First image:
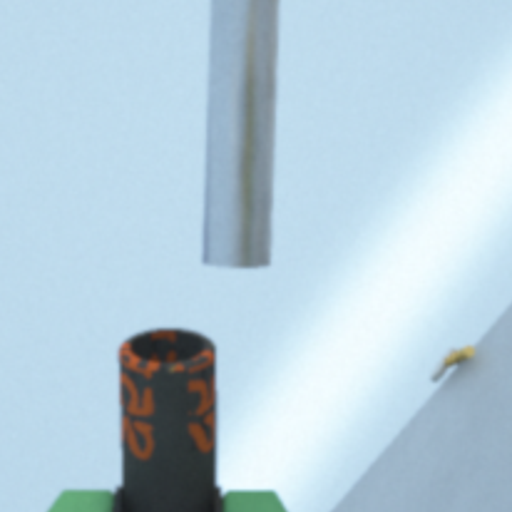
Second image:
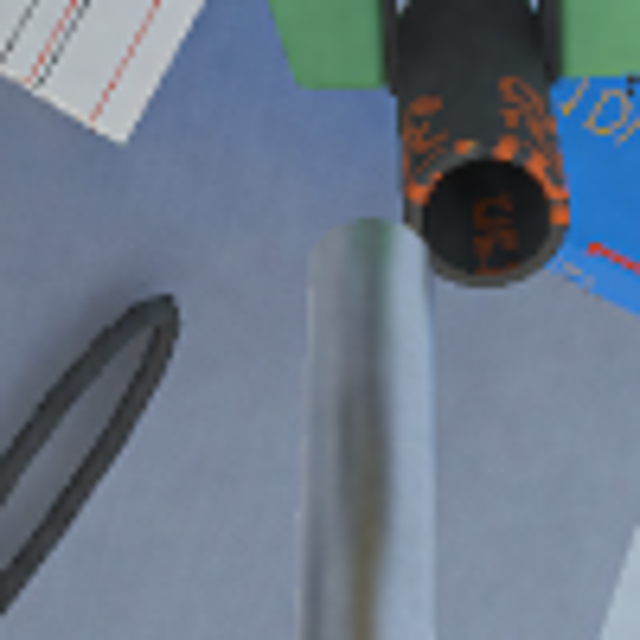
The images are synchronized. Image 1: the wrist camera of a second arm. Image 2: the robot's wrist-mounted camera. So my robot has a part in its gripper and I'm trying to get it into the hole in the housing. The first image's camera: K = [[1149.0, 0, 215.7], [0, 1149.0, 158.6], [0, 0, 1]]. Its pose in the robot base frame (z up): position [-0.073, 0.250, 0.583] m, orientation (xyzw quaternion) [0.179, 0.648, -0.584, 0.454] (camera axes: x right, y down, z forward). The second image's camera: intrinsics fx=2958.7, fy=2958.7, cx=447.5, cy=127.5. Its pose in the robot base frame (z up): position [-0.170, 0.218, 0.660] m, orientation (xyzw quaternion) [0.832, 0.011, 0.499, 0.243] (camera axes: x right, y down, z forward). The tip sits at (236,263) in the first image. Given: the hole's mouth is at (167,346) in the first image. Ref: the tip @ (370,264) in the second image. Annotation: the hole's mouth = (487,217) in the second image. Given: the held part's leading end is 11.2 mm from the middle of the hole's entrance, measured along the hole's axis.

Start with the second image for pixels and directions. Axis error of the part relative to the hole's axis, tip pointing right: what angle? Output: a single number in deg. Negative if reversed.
2
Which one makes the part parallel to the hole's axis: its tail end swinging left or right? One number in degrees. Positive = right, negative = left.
2
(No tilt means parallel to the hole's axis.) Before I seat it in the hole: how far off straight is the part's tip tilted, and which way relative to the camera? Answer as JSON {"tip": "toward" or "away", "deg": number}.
{"tip": "toward", "deg": 13}
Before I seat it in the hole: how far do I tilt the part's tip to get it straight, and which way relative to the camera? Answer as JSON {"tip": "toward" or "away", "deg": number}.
{"tip": "away", "deg": 13}
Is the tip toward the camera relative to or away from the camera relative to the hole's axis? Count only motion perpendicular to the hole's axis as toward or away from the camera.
Toward
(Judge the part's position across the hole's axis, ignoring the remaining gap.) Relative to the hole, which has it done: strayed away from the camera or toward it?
toward
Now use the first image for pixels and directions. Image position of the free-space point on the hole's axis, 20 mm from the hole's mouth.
(164,180)
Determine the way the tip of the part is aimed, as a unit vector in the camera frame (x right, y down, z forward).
[-0.03, 1.00, 0.04]
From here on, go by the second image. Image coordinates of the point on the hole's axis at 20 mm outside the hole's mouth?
(503,361)
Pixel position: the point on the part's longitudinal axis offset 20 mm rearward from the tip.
(366,485)
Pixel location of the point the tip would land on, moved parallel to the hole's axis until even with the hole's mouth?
(367,188)
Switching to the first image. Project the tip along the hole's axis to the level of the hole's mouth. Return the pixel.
(236,355)
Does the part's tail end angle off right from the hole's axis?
Yes
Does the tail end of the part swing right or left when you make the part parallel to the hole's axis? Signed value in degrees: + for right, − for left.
-2
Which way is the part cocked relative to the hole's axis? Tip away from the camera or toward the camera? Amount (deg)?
13° toward
